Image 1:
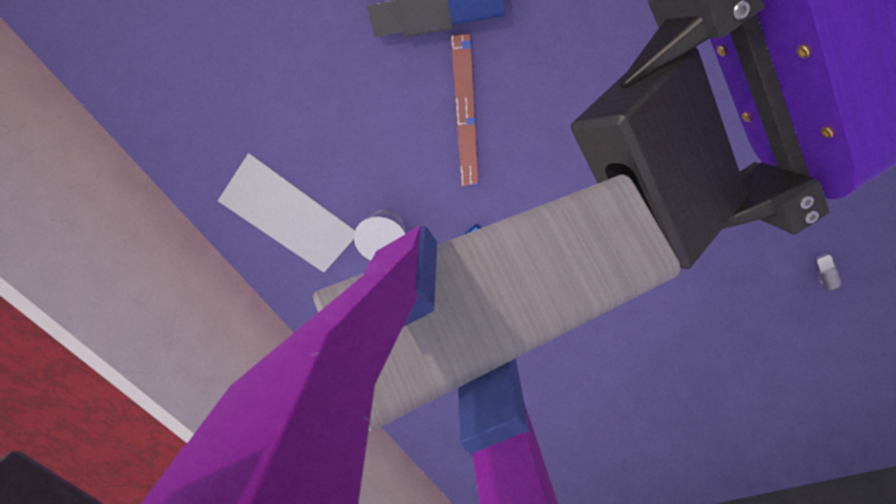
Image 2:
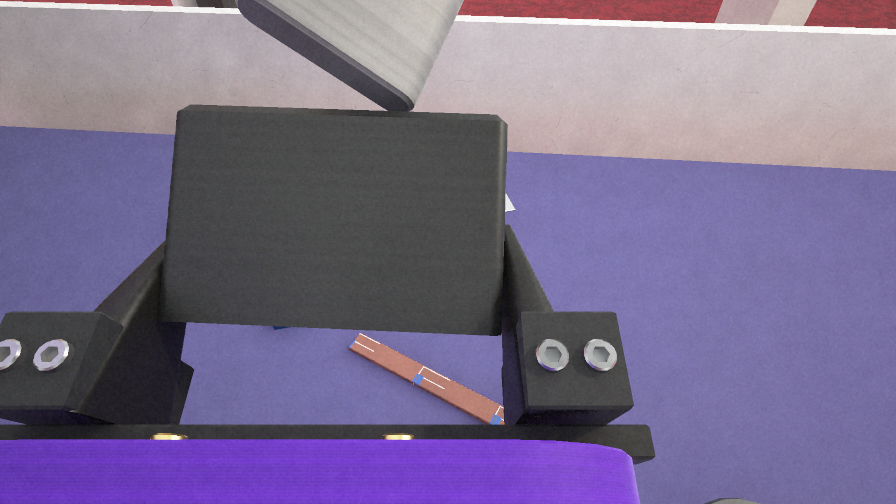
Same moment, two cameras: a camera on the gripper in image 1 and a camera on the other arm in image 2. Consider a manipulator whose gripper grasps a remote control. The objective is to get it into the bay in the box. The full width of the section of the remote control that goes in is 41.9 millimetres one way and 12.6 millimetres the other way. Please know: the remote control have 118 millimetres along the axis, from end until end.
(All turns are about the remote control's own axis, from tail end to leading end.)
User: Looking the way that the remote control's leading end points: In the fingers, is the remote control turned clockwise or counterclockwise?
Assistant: counterclockwise
